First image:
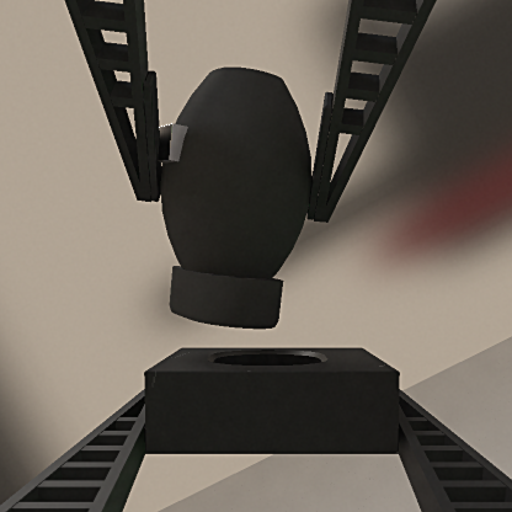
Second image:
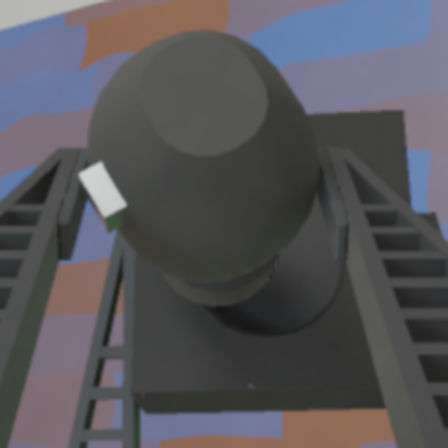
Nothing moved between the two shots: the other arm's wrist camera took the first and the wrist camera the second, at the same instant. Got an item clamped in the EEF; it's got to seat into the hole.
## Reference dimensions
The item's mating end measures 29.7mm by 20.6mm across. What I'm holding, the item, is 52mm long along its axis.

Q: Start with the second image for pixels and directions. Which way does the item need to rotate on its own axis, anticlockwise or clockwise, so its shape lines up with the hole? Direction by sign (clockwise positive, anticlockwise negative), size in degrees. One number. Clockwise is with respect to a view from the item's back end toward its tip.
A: 31
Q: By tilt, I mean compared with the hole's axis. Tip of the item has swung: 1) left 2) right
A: 1
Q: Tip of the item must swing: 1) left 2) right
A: 2
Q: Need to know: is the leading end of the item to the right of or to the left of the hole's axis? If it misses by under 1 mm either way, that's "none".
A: Left
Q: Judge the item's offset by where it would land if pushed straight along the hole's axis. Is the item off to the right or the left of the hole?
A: It's off to the left.
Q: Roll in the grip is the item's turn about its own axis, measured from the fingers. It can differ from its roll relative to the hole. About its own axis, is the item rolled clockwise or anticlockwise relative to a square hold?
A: Anticlockwise
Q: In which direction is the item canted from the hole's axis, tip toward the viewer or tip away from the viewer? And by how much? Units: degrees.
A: Away, 5 degrees
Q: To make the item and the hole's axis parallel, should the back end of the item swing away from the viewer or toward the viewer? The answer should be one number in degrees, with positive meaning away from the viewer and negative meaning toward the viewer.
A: 5
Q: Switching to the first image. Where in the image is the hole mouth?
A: (267, 356)
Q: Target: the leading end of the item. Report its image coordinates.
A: (222, 318)
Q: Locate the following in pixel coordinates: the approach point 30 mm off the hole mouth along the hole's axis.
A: (267, 223)
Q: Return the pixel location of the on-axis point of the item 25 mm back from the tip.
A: (233, 205)
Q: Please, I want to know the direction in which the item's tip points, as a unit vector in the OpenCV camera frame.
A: [-0.11, 0.98, 0.18]
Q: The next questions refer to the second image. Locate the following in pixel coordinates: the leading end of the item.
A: (203, 224)
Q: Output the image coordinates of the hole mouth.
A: (267, 236)
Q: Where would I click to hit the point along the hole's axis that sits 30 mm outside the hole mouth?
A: (255, 163)
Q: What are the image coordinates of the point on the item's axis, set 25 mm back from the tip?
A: (203, 171)
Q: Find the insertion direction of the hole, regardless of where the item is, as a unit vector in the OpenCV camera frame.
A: [0.10, 0.44, 0.89]
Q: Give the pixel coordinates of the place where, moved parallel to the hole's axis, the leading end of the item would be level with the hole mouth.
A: (208, 243)
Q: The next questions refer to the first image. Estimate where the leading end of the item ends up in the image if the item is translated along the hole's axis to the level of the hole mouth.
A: (222, 357)
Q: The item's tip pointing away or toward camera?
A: away
